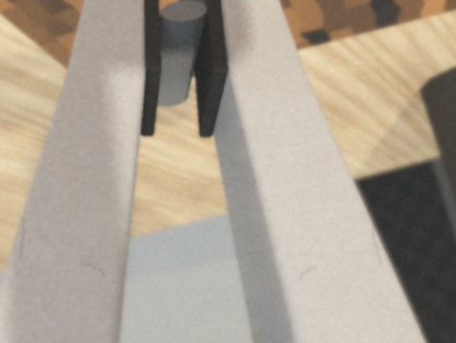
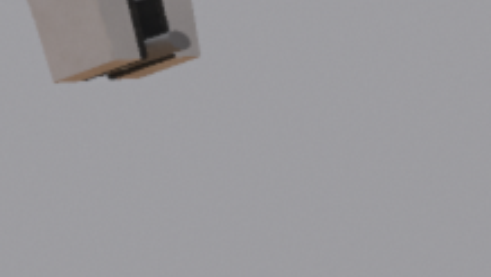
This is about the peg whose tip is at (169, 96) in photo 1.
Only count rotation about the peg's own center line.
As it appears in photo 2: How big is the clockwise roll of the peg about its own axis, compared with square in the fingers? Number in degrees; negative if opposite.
12
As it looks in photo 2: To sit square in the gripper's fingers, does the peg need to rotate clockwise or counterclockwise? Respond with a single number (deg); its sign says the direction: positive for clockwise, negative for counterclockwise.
-12
